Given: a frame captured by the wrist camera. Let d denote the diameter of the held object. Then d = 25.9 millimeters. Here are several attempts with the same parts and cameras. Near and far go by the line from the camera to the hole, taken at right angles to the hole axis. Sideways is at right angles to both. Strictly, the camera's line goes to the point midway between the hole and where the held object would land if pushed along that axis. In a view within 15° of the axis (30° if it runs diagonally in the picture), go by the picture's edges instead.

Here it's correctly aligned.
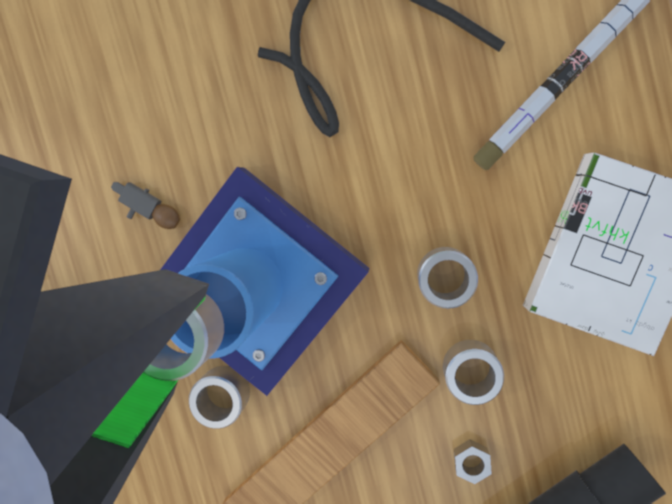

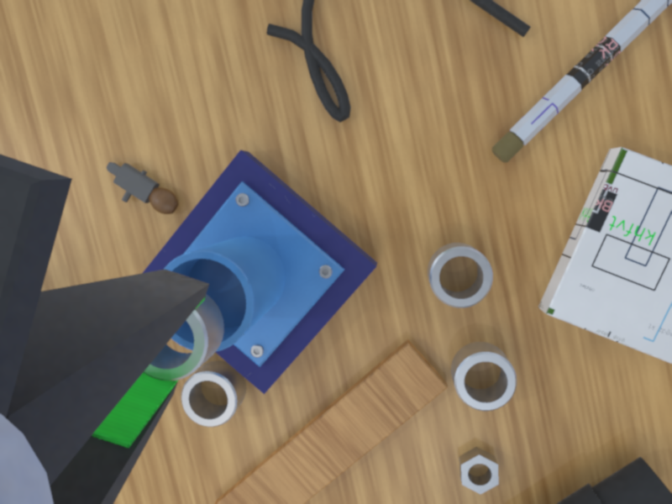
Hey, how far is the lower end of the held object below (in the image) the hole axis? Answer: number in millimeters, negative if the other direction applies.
7
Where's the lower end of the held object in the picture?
(185, 326)
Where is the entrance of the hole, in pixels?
(203, 302)

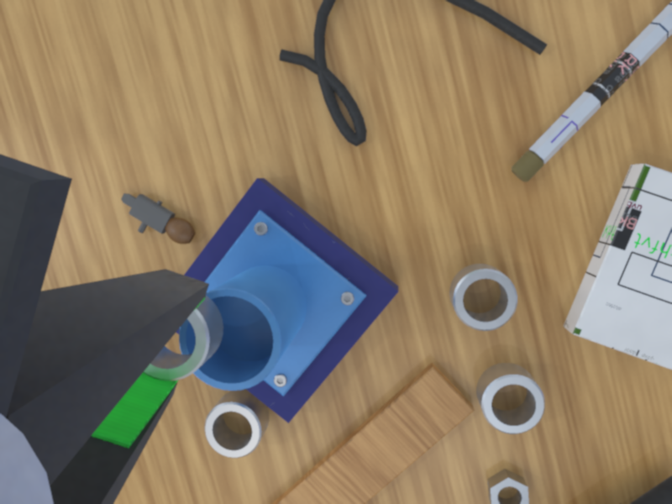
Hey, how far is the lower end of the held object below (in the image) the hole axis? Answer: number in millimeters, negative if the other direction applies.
-5
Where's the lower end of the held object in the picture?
(184, 327)
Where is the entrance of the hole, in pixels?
(229, 340)

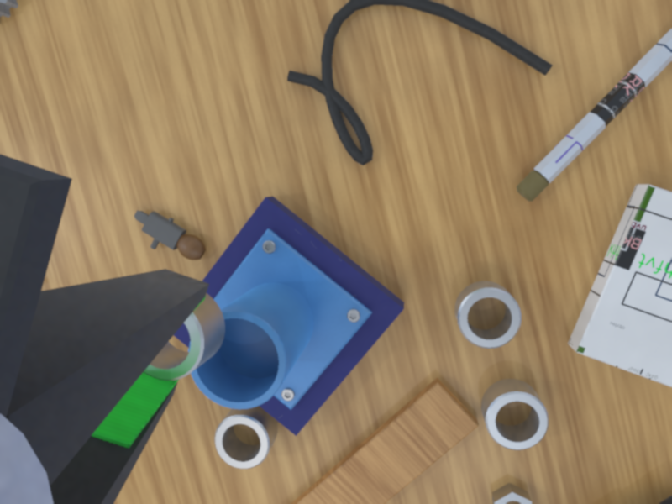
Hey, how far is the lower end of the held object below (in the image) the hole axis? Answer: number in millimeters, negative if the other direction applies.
-14
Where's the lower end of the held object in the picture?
(187, 325)
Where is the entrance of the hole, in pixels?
(236, 360)

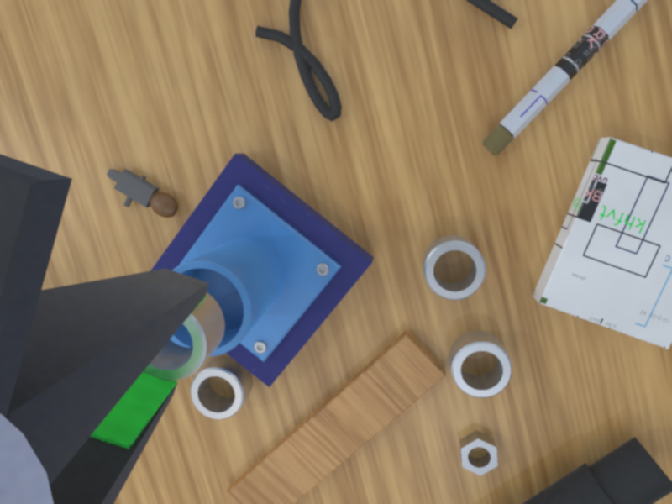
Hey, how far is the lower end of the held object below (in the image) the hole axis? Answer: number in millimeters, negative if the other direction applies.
0
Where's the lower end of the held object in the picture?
(186, 321)
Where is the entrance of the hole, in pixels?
(202, 309)

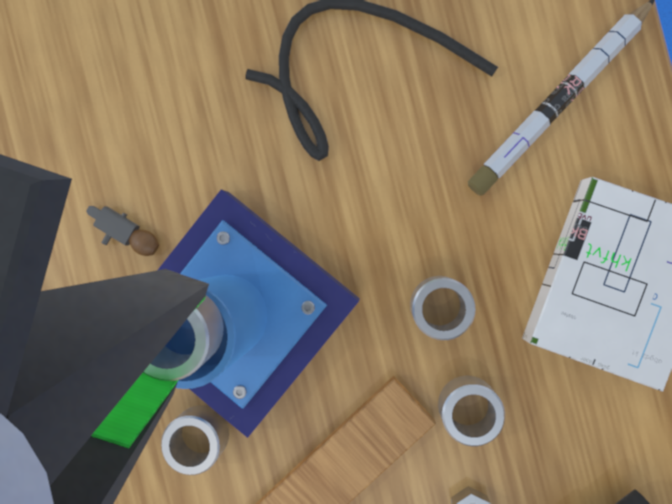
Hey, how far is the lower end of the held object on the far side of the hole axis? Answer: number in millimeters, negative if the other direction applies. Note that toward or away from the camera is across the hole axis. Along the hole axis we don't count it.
-2
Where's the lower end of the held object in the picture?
(184, 327)
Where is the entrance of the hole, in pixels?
(183, 336)

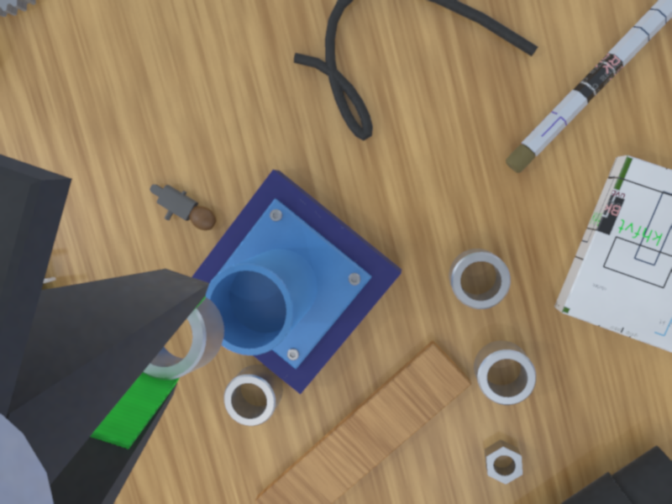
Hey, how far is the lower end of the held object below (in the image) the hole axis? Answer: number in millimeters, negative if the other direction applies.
1
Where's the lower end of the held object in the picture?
(185, 330)
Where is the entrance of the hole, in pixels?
(247, 309)
